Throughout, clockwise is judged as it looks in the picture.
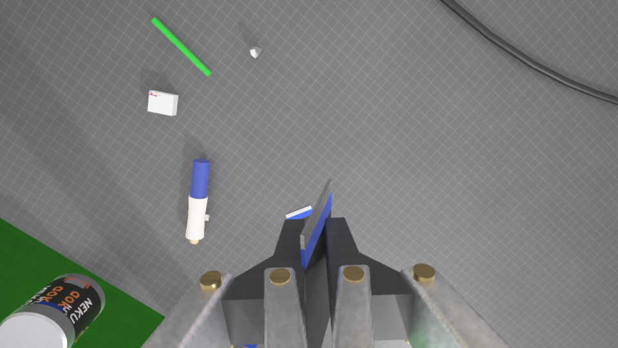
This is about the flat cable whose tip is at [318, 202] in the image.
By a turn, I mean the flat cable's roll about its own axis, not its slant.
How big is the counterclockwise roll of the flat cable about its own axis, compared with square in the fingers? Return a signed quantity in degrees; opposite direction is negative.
-16.6

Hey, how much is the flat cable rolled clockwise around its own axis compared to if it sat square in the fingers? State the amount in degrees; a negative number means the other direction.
16.6
